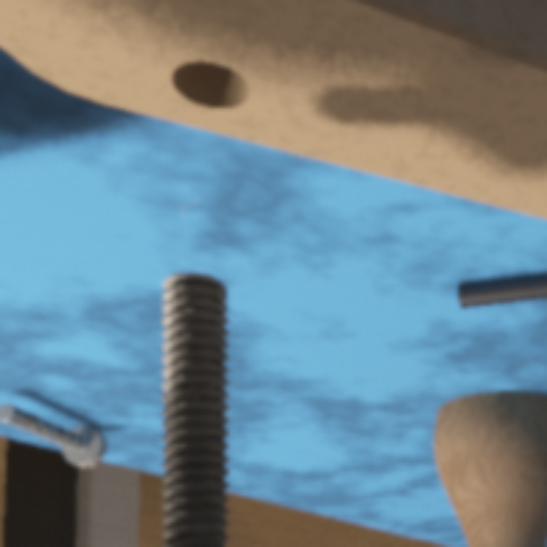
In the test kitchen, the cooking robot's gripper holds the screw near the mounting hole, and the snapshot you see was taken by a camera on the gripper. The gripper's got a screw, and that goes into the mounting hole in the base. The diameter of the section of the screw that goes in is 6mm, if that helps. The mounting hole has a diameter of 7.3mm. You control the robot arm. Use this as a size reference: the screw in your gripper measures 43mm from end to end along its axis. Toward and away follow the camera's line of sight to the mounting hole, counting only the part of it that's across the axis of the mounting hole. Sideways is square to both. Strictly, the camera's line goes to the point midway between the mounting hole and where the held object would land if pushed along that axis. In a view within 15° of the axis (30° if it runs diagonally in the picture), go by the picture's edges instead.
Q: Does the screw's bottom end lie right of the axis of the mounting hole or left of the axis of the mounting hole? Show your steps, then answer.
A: Tip at (195, 284), mounting hole at (211, 86)
Gap along the axis ≈ 20.6 mm
Pushed straight in, it lands at (195, 100)
Its miss has a component of 16.3 px left
Scale that way ≈ 10.81 px/mm
Offset = 16.3 / 10.81 = 1.5 mm
Answer: Left
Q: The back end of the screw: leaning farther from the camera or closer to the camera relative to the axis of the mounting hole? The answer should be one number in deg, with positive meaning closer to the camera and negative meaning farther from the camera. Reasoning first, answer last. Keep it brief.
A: If it were straight, the screw would be seen about 65° from end-on
It's seen about 65° from end-on
Its back end leans 65 - 65 = 0°
Answer: 0
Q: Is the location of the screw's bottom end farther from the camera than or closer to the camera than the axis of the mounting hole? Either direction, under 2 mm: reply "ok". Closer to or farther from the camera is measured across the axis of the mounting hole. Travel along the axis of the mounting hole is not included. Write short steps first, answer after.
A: Tip at (195, 284), mounting hole at (211, 86)
Gap along the axis ≈ 20.6 mm
Pushed straight in, it lands at (195, 100)
Its miss has a component of 17.6 px farther from the camera
Scale that way ≈ 6.1 px/mm
Offset = 17.6 / 6.1 = 2.9 mm
Answer: Farther
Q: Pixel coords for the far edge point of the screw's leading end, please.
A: (196, 296)
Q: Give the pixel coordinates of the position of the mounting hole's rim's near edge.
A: (211, 62)
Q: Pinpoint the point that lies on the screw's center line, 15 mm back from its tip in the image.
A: (196, 428)
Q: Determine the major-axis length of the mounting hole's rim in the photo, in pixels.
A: 80
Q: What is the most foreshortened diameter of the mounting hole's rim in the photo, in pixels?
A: 44
